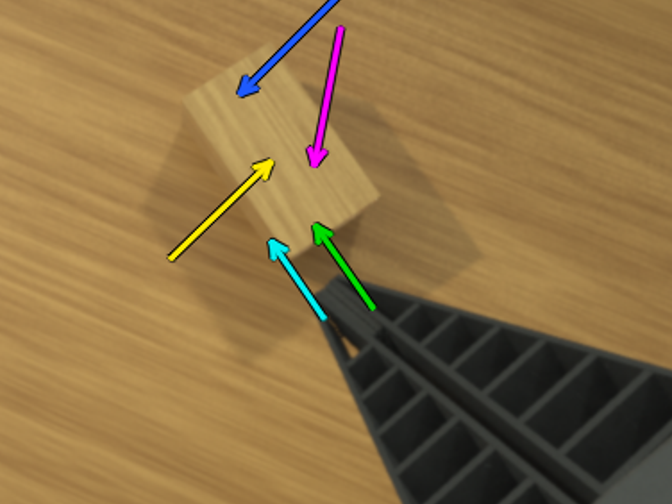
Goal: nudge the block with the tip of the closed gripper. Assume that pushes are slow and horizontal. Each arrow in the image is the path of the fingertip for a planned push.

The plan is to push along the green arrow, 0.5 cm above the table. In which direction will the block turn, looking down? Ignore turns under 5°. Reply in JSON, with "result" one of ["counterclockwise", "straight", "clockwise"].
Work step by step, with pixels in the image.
The push goes from [372, 307] to [316, 226].
In the image, it goes mostly up.
The center of mass is at [275, 157]. Projected to the push's height, it's at [272, 164].
The push's line passes through the center of mass.
Pushing up, through the center of mass, slides it with almost no turn.
Answer: {"result": "straight"}
